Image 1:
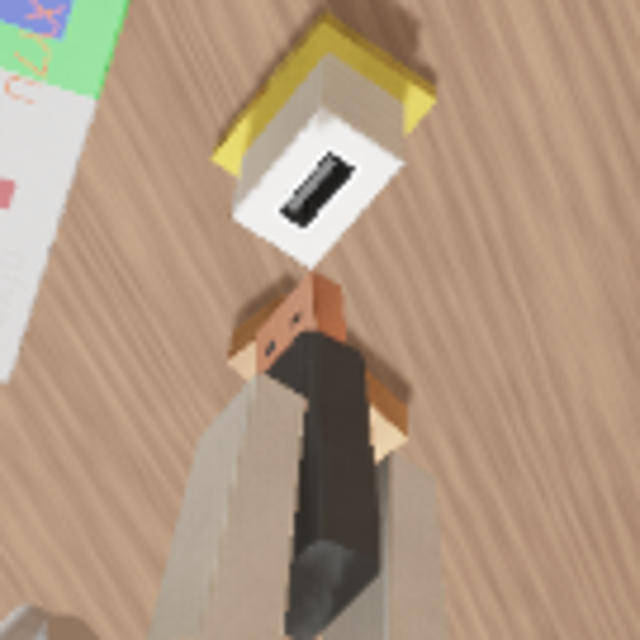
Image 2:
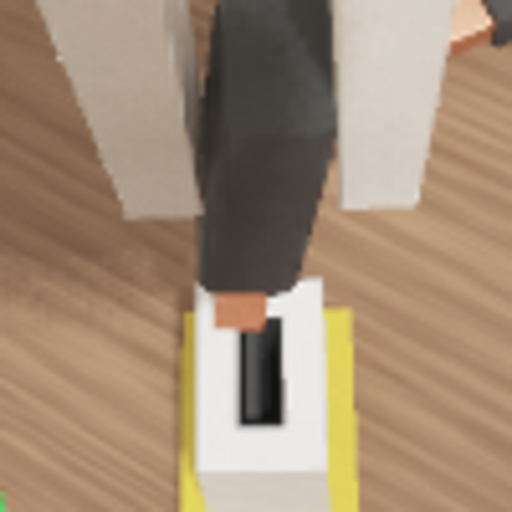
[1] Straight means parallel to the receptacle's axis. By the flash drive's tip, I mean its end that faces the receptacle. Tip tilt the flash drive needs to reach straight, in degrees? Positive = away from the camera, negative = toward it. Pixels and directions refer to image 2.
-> -2°
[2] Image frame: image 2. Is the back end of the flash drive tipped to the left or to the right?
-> right
